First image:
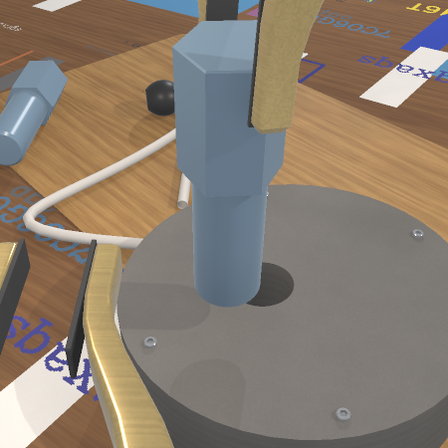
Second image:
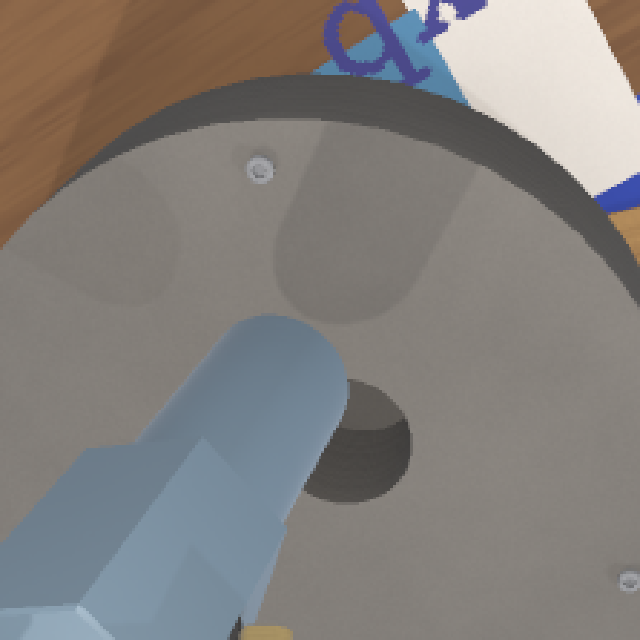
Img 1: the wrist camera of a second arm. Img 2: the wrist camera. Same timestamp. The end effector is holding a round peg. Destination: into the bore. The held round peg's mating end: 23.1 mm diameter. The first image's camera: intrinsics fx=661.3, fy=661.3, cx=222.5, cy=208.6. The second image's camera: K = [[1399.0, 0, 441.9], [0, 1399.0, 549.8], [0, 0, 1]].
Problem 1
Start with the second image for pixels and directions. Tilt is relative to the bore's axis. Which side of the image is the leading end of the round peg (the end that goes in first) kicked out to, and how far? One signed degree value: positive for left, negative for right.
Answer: -6°
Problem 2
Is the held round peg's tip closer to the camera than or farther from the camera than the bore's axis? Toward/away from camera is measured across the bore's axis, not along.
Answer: Closer
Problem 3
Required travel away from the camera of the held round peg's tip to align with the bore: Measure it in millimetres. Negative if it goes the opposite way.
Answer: 13.8
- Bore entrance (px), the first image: (261, 283)
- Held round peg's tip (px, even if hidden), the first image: (227, 284)
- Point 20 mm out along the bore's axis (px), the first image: (262, 242)
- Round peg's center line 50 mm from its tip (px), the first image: (230, 173)
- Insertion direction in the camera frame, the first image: [0.02, 0.81, 0.59]
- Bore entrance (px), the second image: (342, 442)
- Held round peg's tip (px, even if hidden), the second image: (280, 379)
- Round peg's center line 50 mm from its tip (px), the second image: (179, 527)
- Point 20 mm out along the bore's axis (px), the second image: (327, 495)
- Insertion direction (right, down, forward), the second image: [0.06, -0.50, 0.86]
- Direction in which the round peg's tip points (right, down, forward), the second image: [0.17, -0.49, 0.85]
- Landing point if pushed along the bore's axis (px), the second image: (292, 348)
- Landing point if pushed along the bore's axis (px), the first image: (227, 310)
